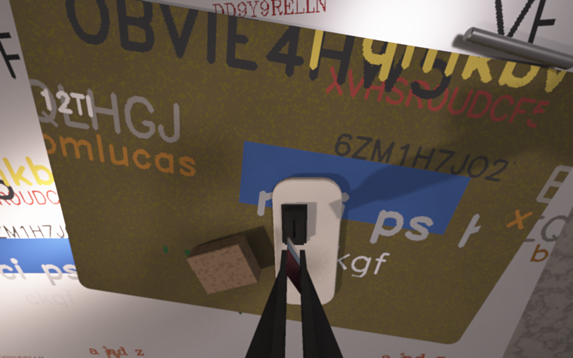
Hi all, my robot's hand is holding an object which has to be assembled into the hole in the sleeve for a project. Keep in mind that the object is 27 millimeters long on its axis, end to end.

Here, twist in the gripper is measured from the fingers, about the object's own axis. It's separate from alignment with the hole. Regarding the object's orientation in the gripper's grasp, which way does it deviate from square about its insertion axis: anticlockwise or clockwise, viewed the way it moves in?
Anticlockwise
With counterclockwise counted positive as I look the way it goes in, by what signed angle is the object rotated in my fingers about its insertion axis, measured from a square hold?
29°
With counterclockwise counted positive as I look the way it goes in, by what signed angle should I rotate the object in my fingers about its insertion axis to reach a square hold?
-29°
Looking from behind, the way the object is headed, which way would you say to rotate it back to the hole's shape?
Clockwise.
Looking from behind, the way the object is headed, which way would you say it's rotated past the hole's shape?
Counterclockwise.
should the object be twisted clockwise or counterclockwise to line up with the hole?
clockwise
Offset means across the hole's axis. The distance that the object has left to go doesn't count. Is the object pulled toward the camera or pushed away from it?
pushed
